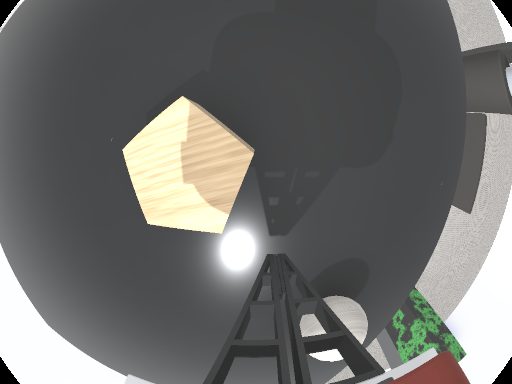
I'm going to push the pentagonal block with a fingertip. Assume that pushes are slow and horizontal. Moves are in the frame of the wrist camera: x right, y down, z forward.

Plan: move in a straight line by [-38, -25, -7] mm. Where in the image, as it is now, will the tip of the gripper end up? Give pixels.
[203, 214]

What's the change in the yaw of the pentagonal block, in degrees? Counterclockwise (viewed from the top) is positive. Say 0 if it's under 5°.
-8

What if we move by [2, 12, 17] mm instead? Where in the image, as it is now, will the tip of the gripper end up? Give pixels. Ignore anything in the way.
[275, 265]

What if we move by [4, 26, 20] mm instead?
[277, 281]
